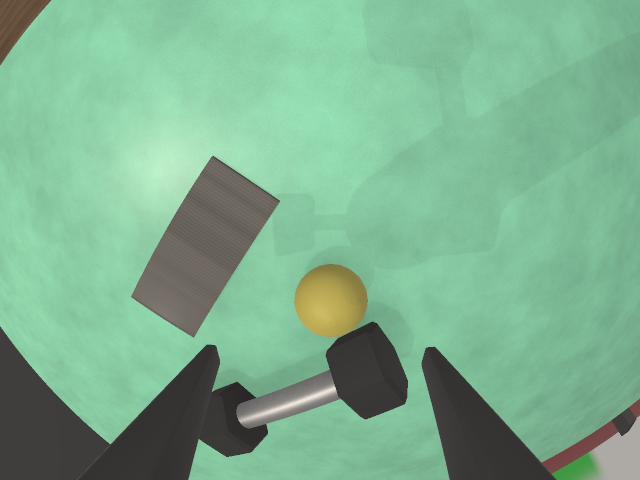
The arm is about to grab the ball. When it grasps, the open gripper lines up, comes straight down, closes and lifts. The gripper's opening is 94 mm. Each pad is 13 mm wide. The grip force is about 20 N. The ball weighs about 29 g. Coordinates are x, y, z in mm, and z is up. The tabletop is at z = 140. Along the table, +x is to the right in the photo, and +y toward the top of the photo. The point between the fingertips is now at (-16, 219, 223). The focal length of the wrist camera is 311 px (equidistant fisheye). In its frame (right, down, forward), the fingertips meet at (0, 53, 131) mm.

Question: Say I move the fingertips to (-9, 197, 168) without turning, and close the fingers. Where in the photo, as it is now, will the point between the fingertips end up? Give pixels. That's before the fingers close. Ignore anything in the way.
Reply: (332, 320)

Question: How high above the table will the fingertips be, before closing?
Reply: 28 mm

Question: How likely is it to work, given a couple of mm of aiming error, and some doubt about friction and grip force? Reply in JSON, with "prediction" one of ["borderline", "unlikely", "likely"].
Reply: {"prediction": "borderline"}

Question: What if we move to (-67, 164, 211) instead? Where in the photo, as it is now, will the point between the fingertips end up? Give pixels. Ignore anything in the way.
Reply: (236, 402)

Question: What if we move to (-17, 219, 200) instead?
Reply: (319, 326)

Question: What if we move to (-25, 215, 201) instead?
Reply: (303, 333)

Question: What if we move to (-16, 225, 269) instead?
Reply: (319, 440)

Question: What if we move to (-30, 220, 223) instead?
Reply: (288, 356)

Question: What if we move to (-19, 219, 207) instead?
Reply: (315, 335)

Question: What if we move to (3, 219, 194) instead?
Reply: (358, 318)
